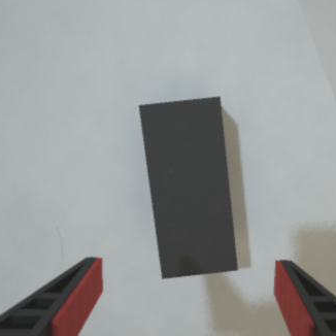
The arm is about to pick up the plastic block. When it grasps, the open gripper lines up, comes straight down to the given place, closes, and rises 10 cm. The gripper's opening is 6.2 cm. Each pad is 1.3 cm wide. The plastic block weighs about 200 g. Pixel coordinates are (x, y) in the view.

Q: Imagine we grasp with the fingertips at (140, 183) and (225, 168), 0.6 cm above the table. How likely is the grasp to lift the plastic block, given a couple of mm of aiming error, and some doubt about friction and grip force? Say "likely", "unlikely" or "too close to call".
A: too close to call
